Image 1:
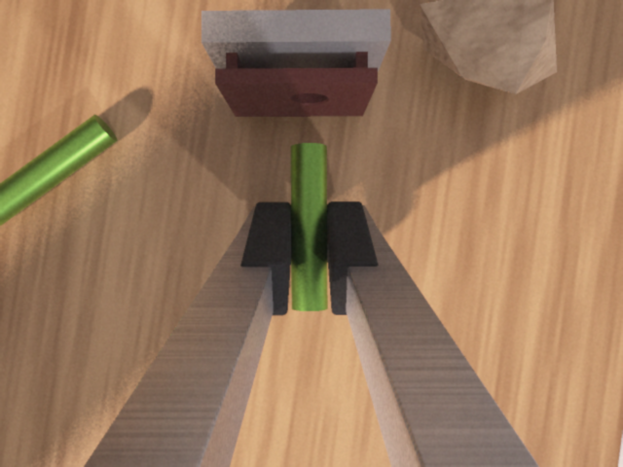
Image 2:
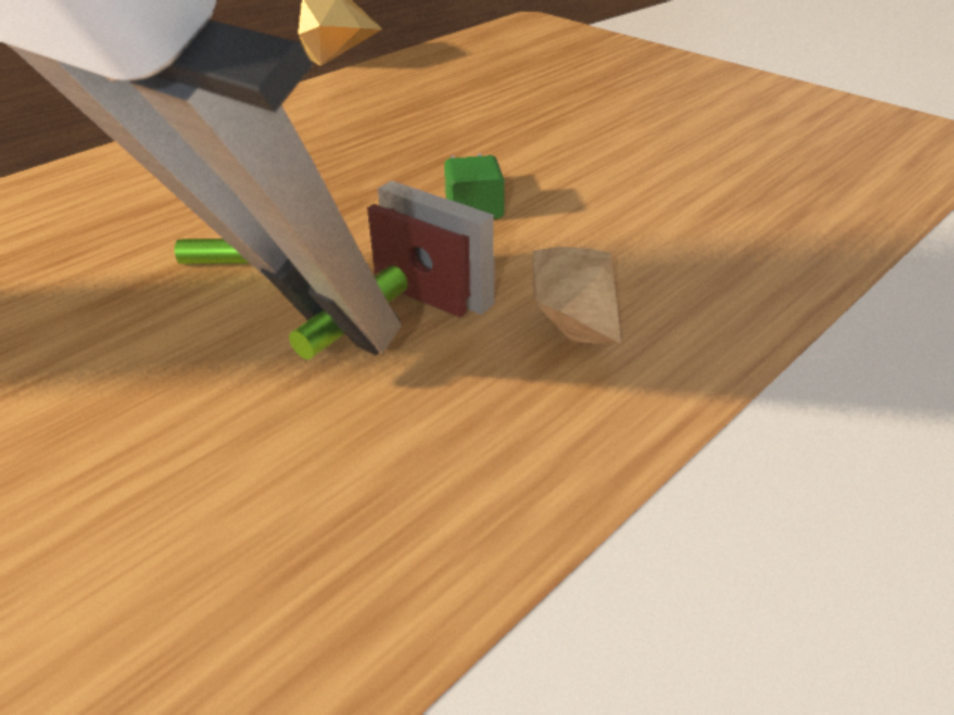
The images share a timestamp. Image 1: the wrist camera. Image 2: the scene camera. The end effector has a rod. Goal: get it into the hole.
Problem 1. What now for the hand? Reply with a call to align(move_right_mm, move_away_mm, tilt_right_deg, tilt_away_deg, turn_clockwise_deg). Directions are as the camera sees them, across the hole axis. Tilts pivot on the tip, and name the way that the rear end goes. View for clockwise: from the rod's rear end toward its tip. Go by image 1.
align(0.0, -0.8, 0, 0, 0)
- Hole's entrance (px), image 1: (308, 99)
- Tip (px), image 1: (308, 146)
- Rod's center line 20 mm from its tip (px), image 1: (309, 217)
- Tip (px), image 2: (396, 279)
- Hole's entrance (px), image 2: (419, 260)
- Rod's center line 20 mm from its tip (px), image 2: (356, 306)
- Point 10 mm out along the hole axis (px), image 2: (401, 273)
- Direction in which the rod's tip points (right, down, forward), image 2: [0.58, -0.51, 0.64]
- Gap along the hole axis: 13 mm
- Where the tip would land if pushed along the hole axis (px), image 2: (419, 262)
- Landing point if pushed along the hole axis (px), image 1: (308, 100)
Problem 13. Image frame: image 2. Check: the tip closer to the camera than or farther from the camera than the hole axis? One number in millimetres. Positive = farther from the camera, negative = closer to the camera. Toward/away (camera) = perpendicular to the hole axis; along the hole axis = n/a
1
